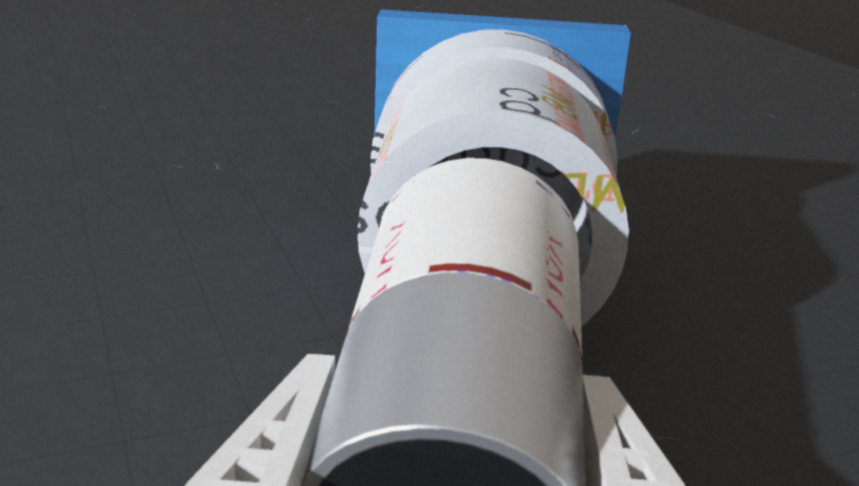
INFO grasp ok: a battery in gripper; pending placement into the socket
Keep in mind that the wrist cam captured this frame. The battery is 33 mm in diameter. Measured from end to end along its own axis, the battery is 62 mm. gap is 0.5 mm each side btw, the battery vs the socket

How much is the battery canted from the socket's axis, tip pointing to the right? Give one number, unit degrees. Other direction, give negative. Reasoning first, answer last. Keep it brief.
Tip at [477, 245]
50 mm back along its center line: [448, 465]
If it were straight, that would be at [469, 427]
The difference has a component of 20.1 px to the left
At about 8.33 px/mm, that's 20.1 / 8.33 = 2.4 mm
Its back end leans asin(2.4 / 50) = 3° that way, so its tip points to the right
Final answer: 3
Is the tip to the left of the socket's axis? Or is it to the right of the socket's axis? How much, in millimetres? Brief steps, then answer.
Tip at [477, 245], socket at [491, 241]
Gap along the axis ≈ 3.8 mm
Pushed straight in, it lands at [478, 236]
Its miss has a component of 13.6 px to the left
Scale that way ≈ 5.88 px/mm
Offset = 13.6 / 5.88 = 2.3 mm
Final answer: left, 2.3 mm
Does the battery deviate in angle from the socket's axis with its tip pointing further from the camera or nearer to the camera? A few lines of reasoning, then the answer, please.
If it were straight, the battery would be seen about 26° from end-on
It's seen about 33° from end-on
Its back end leans 33 - 26 = 7° further from the camera, so its tip points nearer to the camera
Final answer: nearer
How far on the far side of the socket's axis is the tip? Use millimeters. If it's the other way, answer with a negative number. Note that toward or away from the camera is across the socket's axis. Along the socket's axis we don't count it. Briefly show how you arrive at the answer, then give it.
Tip at [477, 245], socket at [491, 241]
Gap along the axis ≈ 3.8 mm
Pushed straight in, it lands at [478, 236]
Its miss has a component of 4.4 px nearer to the camera
Scale that way ≈ 5.32 px/mm
Offset = 4.4 / 5.32 = 0.8 mm
Final answer: -0.8
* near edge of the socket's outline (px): [495, 146]
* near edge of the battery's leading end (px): [479, 157]
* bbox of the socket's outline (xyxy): [393, 146, 592, 327]
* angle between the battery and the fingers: 9 degrees
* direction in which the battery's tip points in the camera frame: [0.11, -0.54, 0.84]
